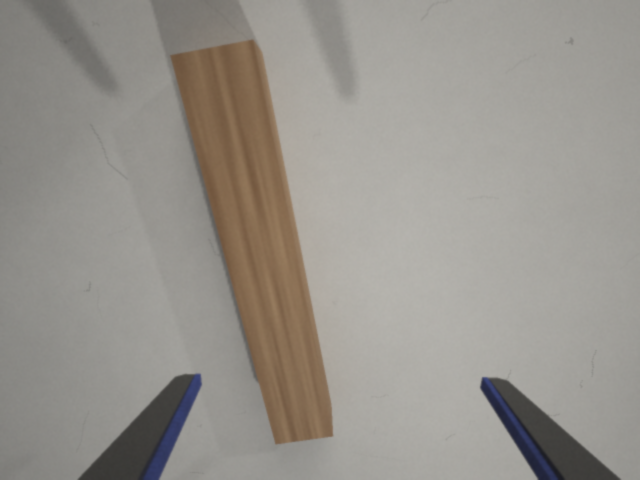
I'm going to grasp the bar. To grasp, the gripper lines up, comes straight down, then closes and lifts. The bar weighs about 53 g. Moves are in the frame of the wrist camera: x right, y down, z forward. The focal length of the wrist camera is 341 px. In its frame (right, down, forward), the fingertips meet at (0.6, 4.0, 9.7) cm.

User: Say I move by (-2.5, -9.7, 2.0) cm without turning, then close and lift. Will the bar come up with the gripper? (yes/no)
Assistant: yes
